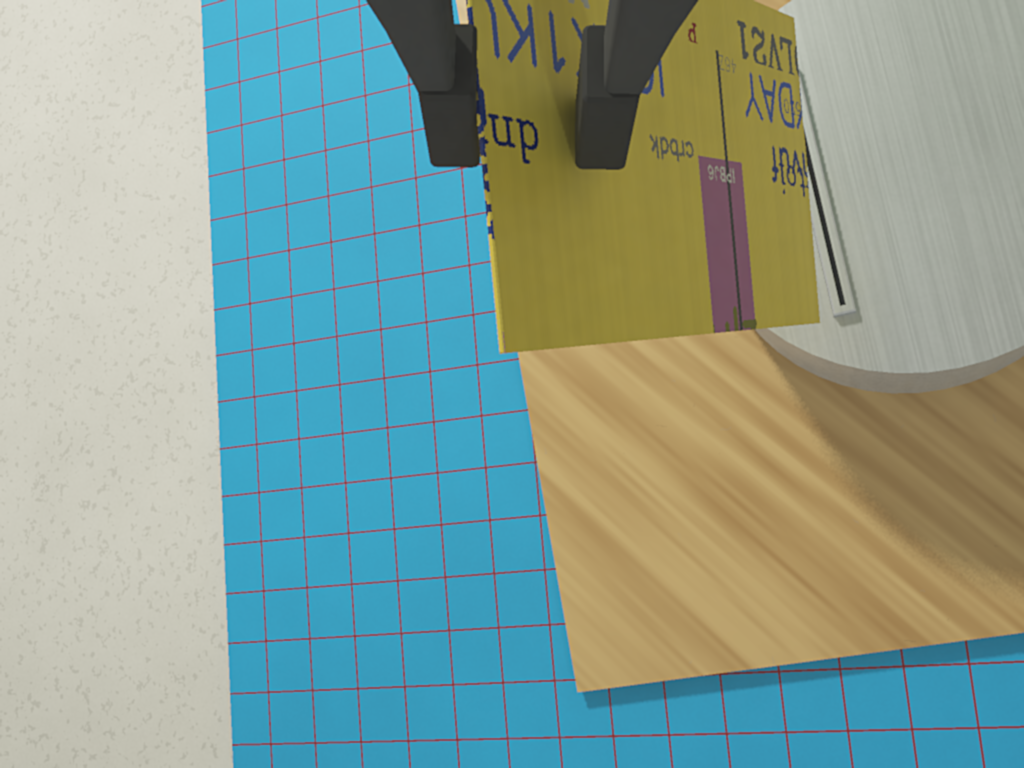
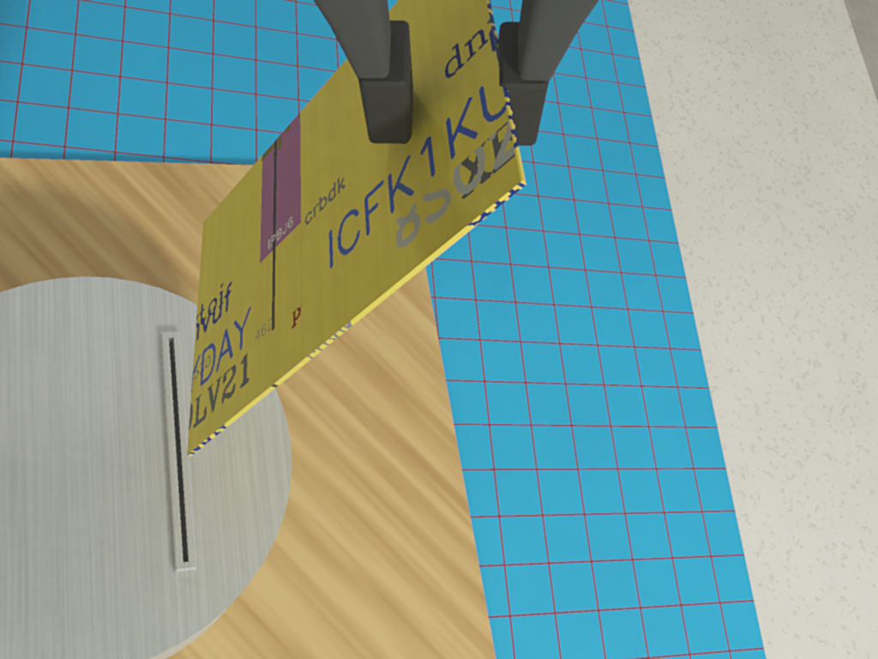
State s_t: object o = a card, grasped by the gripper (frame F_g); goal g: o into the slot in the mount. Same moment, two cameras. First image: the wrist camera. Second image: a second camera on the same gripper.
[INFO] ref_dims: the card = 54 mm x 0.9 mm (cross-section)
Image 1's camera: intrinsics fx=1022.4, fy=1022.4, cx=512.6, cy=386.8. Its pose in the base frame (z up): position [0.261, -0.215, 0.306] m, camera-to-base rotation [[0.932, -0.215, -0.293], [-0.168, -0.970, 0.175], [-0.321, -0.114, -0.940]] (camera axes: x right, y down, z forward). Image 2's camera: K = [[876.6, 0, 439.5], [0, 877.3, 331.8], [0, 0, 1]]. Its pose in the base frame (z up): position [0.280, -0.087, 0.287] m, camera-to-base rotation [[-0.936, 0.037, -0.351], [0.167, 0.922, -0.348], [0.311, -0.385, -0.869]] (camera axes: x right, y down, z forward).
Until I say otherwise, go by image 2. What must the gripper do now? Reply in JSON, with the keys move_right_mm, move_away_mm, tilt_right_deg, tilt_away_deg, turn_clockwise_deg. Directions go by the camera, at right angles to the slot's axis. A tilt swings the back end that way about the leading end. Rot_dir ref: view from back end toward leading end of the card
{"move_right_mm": 0.4, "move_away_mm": -10.8, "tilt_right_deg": -22, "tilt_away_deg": -12, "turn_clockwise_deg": -10}
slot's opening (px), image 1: [815, 186]
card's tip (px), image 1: [805, 171]
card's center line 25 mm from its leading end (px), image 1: [737, 160]
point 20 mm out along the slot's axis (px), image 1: [810, 157]
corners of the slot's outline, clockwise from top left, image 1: [786, 78], [792, 76], [844, 299], [838, 301]
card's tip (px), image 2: [197, 330]
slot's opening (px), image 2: [178, 444]
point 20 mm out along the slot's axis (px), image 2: [182, 419]
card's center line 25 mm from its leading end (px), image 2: [263, 264]
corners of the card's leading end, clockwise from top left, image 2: [202, 228], [206, 229], [191, 449], [186, 448]
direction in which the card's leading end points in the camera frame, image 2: [-0.64, 0.46, 0.61]
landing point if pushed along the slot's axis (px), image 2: [184, 401]
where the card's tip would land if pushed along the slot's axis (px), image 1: [816, 234]

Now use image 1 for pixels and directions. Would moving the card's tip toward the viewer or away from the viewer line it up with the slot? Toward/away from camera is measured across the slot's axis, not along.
away
